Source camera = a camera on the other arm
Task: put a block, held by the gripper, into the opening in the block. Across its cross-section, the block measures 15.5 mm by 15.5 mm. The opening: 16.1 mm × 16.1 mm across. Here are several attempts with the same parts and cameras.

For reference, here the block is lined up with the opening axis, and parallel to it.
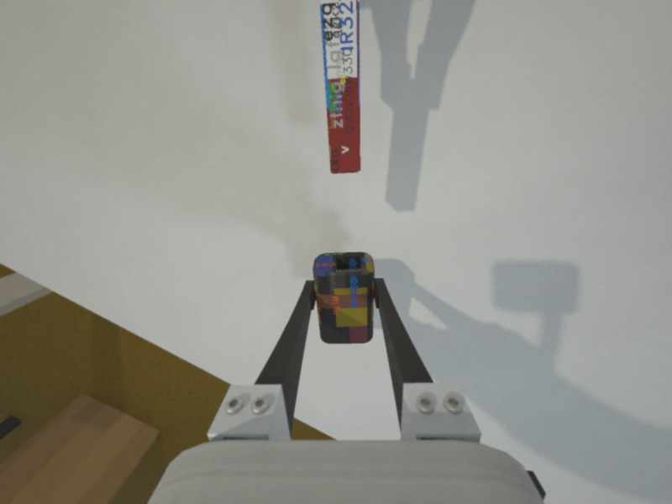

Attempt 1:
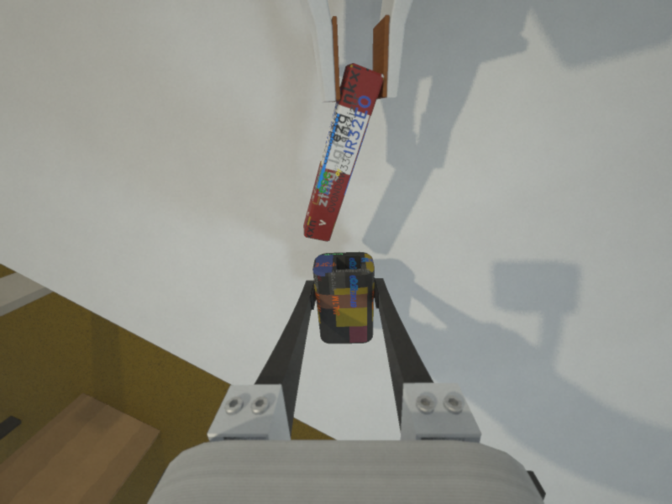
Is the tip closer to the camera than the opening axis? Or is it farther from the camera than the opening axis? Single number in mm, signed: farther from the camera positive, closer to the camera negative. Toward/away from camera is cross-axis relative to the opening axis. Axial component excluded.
-0.5

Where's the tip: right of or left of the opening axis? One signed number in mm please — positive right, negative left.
-19.0

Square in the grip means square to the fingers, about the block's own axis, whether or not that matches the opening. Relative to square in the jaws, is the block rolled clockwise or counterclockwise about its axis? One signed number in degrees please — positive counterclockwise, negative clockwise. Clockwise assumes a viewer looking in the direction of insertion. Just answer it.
-1

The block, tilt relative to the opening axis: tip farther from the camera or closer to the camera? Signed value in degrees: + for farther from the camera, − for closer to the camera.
+3
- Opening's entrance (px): (348, 262)
